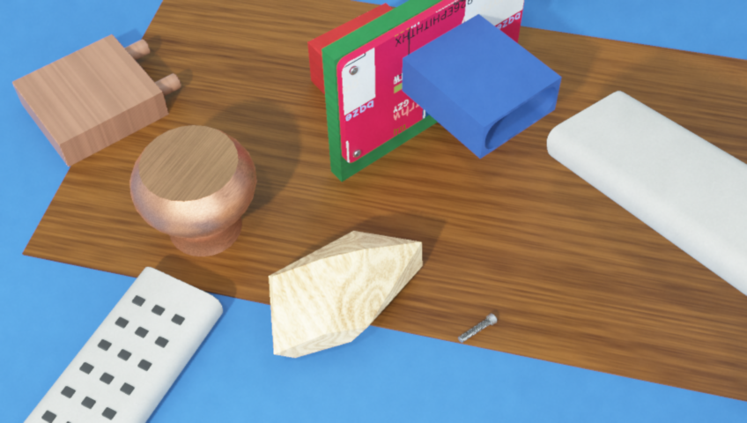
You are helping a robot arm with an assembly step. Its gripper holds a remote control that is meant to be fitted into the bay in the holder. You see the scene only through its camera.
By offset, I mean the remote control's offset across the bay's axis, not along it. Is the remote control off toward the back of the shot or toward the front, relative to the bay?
Toward the front
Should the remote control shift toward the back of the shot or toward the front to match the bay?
Toward the back
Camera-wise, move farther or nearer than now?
Farther
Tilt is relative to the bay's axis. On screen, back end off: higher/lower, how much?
Higher, 4°
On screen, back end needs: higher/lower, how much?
Lower, 4°
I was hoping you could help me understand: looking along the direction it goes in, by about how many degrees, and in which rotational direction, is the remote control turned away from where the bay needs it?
4° counterclockwise
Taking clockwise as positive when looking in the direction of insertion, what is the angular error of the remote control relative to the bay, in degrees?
-4°
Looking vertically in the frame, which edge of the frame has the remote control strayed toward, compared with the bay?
The top edge
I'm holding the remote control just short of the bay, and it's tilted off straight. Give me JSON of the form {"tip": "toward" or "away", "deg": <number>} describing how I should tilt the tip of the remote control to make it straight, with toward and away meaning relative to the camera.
{"tip": "toward", "deg": 18}
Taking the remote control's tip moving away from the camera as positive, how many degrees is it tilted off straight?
18°
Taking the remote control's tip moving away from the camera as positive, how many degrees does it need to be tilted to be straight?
-18°
